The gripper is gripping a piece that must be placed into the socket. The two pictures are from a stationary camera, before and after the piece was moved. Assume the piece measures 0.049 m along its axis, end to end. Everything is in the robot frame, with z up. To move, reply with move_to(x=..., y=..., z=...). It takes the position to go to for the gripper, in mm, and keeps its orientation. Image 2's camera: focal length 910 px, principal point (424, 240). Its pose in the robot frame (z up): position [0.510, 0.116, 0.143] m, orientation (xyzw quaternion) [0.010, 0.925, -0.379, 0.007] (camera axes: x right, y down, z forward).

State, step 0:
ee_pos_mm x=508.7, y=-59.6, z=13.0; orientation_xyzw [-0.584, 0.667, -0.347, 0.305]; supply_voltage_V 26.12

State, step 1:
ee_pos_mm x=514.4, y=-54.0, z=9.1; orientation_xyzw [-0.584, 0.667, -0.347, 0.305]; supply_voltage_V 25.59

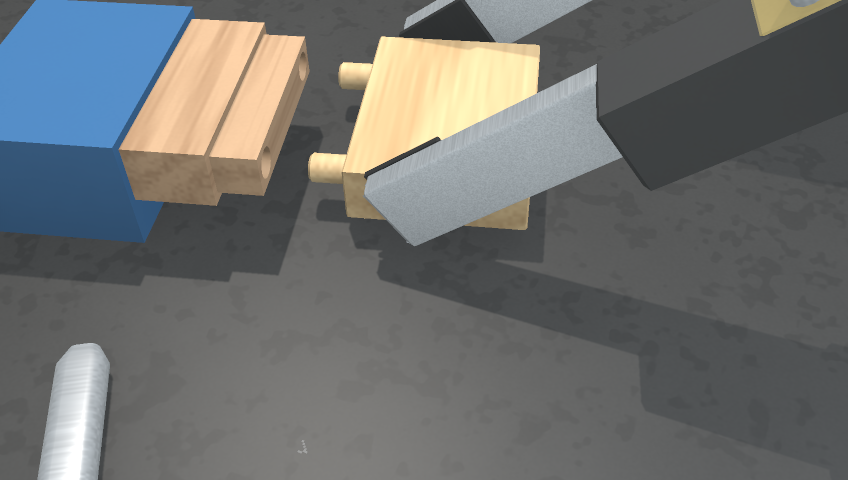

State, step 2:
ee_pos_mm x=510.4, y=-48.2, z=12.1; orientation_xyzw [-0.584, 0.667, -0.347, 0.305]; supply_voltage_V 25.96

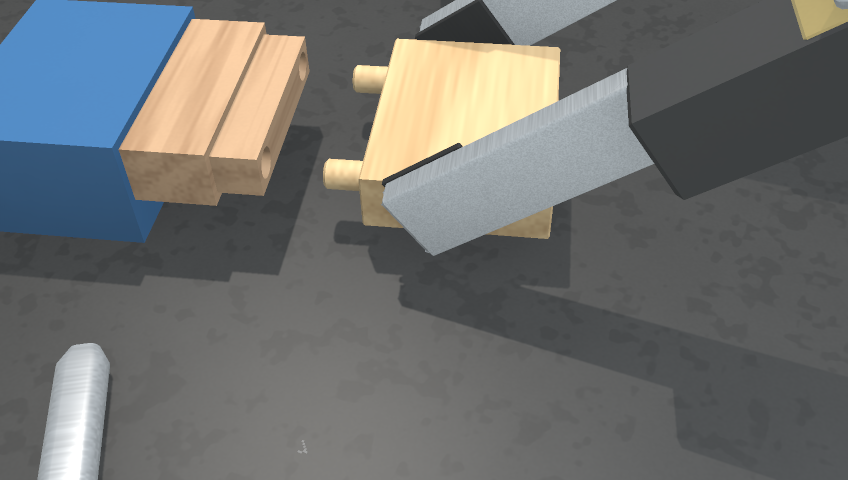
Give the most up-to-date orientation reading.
[-0.584, 0.667, -0.347, 0.305]
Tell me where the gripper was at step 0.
x=508.7, y=-59.6, z=13.0
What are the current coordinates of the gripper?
x=510.4, y=-48.2, z=12.1
